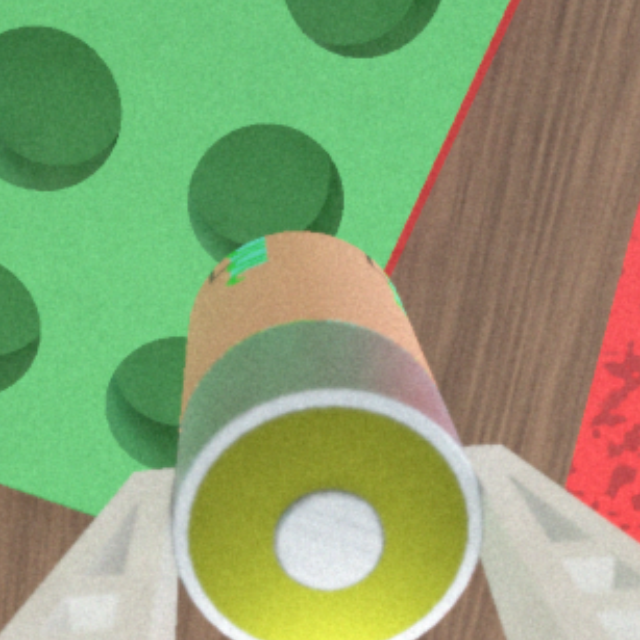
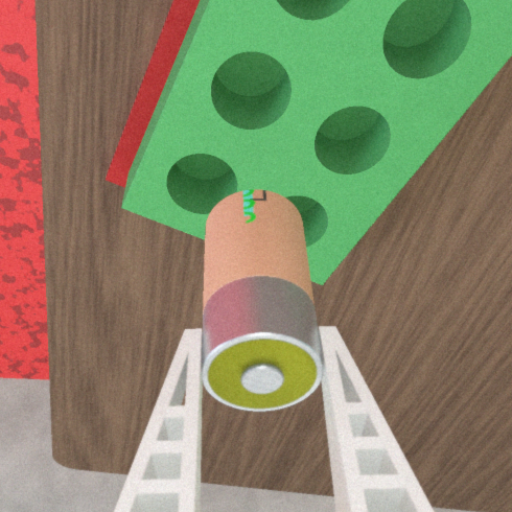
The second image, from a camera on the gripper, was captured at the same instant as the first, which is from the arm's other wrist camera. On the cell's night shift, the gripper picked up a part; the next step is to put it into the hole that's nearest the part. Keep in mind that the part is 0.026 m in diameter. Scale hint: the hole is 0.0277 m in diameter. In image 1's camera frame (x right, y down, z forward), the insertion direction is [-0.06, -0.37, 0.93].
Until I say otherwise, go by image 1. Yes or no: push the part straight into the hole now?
Yes. It's lined up and straight, so guide it straight in.
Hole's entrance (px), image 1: [266, 202]
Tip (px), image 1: [296, 335]
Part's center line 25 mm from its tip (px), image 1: [309, 417]
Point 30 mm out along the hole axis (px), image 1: [276, 243]
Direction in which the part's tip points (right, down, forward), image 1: [-0.03, -0.39, 0.92]
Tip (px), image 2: [254, 230]
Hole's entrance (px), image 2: [251, 92]
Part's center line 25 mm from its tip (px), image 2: [257, 295]
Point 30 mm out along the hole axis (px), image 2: [251, 139]
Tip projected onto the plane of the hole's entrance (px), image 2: [251, 92]
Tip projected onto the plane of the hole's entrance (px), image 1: [264, 203]
